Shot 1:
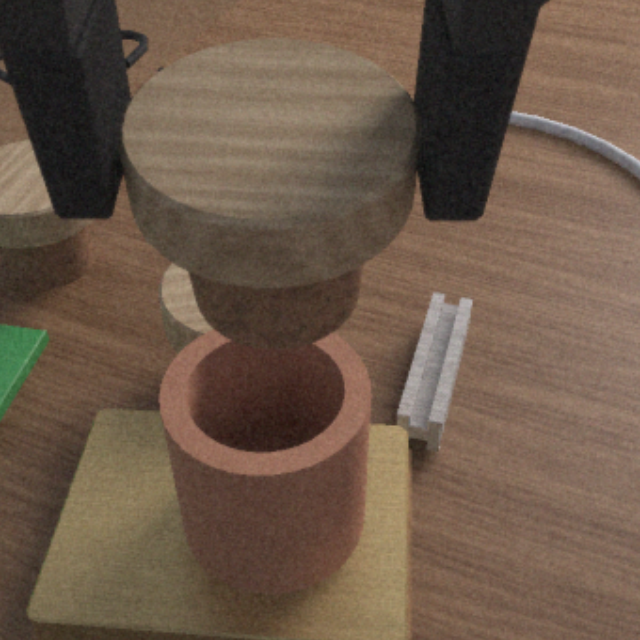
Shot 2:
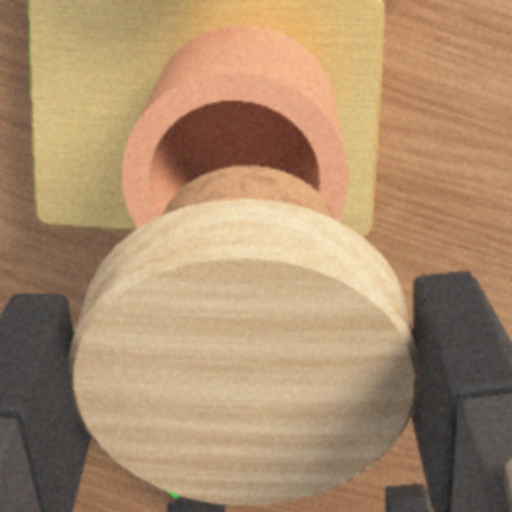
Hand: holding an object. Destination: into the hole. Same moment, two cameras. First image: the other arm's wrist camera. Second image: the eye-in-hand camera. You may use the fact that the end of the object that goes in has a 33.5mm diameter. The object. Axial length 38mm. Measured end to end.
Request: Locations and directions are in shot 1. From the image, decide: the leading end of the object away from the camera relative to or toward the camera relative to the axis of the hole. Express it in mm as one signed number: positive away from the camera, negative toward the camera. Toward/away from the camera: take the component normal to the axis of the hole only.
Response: -1
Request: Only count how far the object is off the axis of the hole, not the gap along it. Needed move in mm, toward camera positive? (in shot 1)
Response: -1 mm
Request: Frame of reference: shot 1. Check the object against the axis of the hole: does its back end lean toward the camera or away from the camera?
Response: toward
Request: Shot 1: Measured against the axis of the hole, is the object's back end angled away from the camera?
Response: no
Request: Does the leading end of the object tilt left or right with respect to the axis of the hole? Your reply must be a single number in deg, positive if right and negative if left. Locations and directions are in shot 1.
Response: 0
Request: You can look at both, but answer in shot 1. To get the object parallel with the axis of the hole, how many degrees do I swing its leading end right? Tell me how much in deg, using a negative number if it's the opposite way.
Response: 0
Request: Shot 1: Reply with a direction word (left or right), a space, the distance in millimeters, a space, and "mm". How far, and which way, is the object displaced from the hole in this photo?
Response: right 4 mm
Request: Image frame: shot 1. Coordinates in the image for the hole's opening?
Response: [265, 389]
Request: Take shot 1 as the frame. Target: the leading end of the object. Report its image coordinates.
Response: [277, 284]
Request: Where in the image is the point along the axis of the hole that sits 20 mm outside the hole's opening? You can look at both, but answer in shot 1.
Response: [260, 320]
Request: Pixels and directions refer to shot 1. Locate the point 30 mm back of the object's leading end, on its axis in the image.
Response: [271, 158]
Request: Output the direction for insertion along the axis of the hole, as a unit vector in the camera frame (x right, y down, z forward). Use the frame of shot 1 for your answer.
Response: [0.02, 0.73, 0.68]
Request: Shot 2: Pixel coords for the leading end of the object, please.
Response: [248, 247]
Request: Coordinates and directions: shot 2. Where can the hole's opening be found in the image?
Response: [234, 181]
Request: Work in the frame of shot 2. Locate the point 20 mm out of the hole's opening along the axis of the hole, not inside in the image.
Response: [228, 222]
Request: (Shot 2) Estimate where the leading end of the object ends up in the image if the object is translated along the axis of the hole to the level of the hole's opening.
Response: [253, 183]
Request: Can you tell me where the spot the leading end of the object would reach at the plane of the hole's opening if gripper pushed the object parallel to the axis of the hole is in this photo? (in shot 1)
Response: [282, 390]
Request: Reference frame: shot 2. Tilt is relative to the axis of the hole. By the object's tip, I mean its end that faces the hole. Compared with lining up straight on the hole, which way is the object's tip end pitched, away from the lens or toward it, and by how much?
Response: Toward the lens, 7°
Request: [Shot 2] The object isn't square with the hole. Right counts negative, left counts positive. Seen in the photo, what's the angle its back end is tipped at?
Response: -2°
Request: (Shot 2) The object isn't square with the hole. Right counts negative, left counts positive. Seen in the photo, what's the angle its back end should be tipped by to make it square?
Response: 2°
